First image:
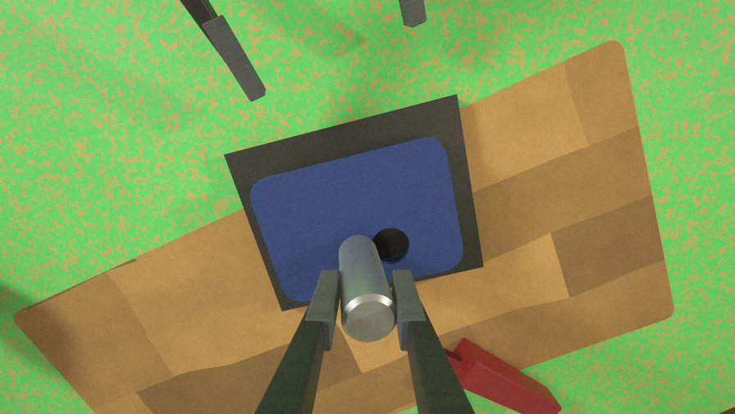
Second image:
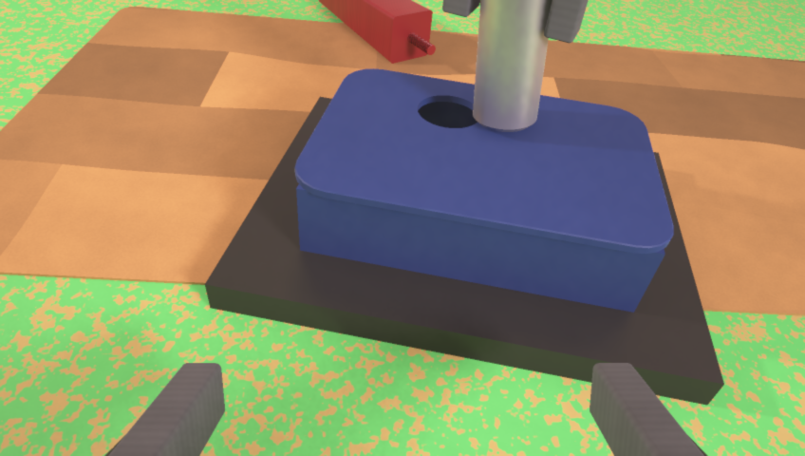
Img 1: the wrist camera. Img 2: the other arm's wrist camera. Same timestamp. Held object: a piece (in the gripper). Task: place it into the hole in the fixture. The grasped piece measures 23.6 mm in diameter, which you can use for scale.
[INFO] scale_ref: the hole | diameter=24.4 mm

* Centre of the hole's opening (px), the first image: [390, 246]
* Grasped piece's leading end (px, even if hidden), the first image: [357, 251]
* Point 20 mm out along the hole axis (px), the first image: [393, 260]
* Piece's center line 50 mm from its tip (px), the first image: [366, 299]
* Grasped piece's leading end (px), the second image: [504, 119]
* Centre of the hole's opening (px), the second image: [449, 111]
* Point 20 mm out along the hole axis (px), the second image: [456, 61]
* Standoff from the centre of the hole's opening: 1 mm
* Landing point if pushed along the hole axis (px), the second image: [503, 123]
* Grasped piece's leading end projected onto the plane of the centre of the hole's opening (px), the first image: [357, 250]
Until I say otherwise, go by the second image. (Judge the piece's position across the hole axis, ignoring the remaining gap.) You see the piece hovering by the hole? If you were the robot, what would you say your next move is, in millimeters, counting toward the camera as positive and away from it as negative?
-2 mm
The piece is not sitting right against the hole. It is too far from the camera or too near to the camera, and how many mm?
Too near to the camera, by 2 mm.
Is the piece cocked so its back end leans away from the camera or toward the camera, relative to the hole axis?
Away
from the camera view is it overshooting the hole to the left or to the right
to the right
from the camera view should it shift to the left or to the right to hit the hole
to the left
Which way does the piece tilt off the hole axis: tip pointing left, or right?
Right
